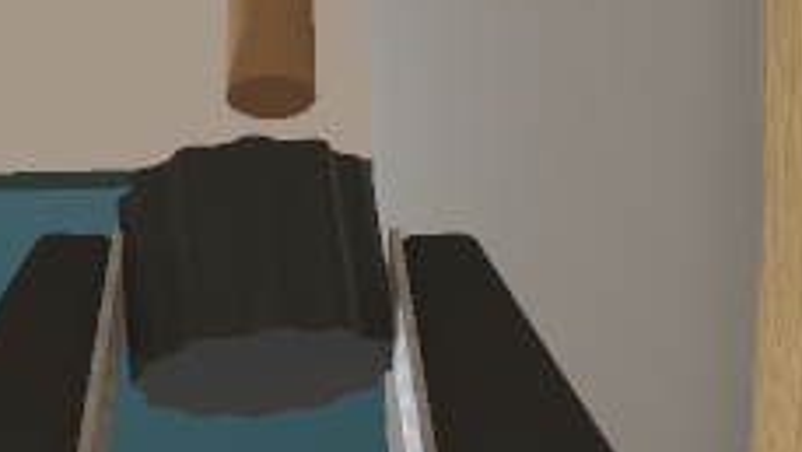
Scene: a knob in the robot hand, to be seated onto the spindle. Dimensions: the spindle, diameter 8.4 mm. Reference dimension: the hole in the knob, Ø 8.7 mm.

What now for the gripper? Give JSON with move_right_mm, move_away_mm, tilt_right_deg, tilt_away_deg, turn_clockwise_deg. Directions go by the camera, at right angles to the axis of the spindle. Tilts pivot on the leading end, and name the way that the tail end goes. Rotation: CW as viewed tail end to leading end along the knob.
{"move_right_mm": 2.3, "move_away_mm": -0.2, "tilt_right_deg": -6, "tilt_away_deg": 0, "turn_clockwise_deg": 0}
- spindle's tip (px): [271, 97]
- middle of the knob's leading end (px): [245, 195]
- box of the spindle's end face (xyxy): [226, 75, 315, 119]
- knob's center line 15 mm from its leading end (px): [263, 350]
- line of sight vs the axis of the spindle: 60.3 degrees

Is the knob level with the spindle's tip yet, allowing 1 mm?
no
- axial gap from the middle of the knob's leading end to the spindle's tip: 10.0 mm
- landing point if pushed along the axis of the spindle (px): [246, 99]
